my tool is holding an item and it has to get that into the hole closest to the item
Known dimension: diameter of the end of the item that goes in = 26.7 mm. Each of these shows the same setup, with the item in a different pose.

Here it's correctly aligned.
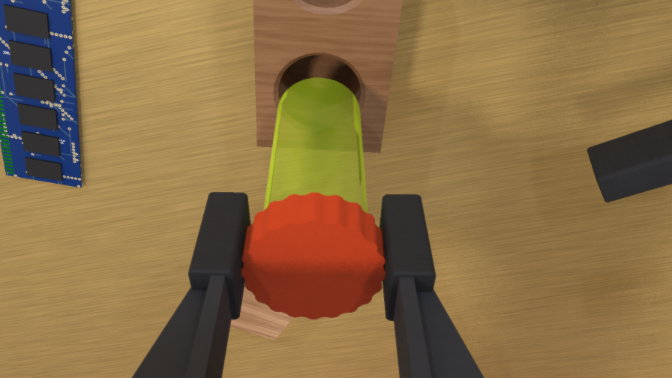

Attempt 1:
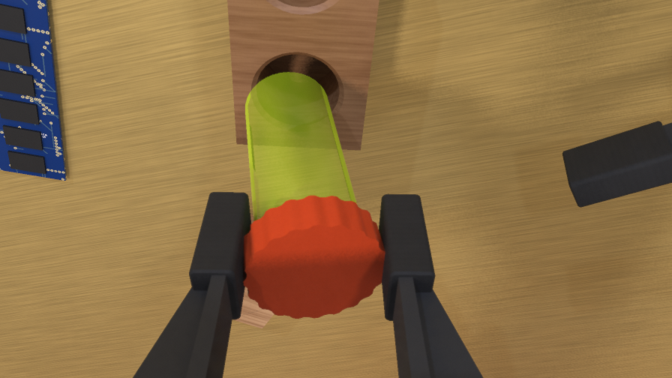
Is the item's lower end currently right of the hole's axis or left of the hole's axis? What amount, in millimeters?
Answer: left, 3 mm

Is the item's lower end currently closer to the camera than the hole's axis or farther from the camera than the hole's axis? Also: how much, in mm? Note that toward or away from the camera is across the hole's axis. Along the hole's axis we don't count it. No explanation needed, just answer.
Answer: closer, 2 mm

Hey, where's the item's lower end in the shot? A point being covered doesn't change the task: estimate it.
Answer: [287, 107]
